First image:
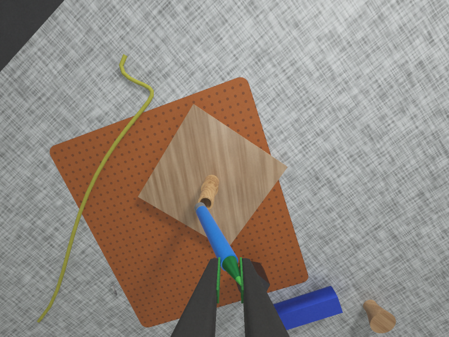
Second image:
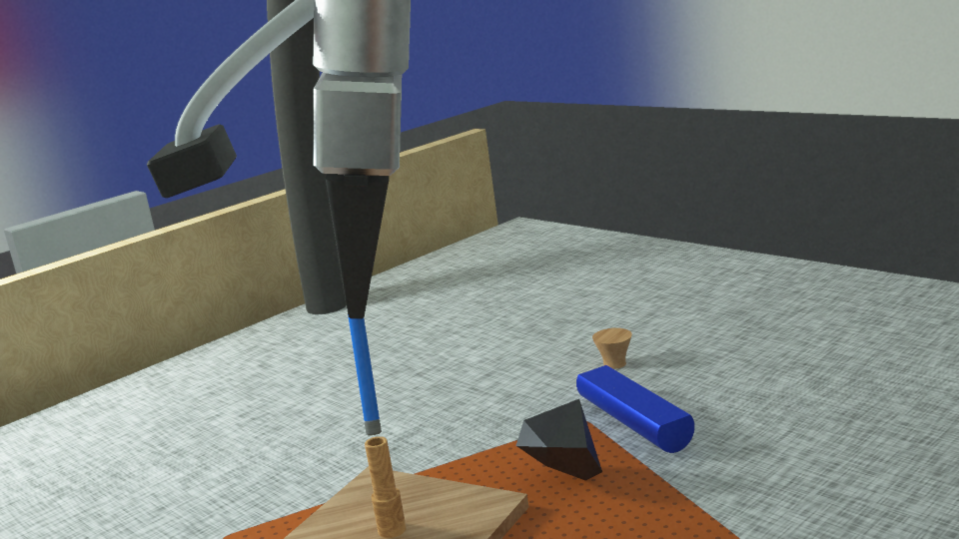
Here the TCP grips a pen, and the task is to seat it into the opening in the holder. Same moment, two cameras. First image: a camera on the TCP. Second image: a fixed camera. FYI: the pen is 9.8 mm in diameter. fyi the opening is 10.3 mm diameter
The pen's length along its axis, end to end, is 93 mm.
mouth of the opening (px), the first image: (205, 203)
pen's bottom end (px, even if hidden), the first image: (199, 207)
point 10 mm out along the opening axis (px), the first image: (204, 208)
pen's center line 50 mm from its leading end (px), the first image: (215, 236)
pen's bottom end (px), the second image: (374, 434)
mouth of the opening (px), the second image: (375, 441)
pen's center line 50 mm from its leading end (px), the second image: (361, 355)
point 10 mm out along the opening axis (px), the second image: (373, 427)
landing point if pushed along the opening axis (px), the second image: (376, 444)
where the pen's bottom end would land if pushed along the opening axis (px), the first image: (200, 203)
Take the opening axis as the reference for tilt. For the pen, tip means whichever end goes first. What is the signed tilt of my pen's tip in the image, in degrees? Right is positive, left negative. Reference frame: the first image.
-19°
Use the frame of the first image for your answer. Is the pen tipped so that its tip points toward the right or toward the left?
Its tip points toward the left.
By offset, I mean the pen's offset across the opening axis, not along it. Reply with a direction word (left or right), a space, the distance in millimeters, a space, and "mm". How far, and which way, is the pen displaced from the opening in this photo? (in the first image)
left 3.9 mm
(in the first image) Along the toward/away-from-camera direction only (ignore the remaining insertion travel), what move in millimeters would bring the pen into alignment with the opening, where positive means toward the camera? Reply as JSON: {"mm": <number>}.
{"mm": 1.5}
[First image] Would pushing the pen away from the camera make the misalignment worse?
Yes
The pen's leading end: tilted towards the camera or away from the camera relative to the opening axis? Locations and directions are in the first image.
away
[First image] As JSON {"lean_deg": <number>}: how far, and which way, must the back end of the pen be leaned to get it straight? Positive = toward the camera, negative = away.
{"lean_deg": -7}
